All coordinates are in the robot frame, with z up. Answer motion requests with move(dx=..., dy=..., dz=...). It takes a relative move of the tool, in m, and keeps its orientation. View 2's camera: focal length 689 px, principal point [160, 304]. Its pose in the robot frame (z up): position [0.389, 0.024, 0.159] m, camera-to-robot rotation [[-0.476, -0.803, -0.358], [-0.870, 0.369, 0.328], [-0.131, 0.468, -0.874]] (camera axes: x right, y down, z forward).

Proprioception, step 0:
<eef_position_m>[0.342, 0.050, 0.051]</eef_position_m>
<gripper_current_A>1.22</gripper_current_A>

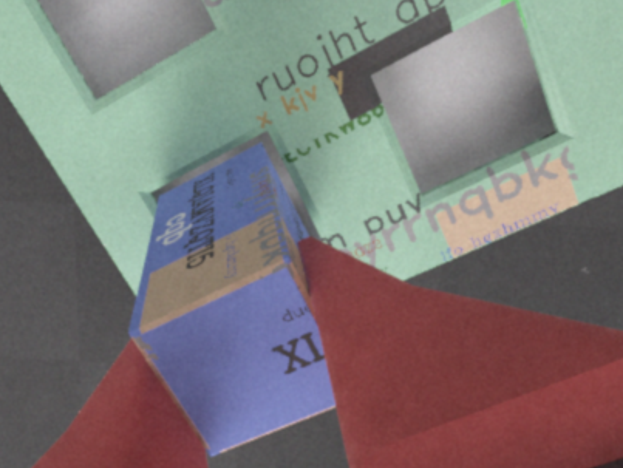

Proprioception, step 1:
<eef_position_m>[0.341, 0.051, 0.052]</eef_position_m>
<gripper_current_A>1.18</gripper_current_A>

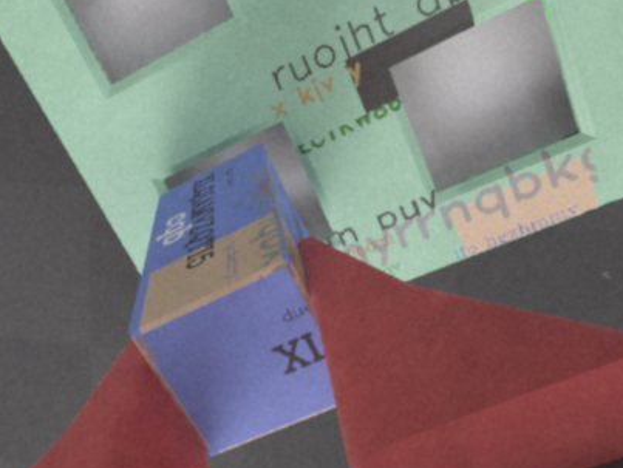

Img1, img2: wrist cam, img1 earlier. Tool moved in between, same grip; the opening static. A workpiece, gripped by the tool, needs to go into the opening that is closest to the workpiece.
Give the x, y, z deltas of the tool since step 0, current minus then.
[-0.001, 0.001, 0.001]
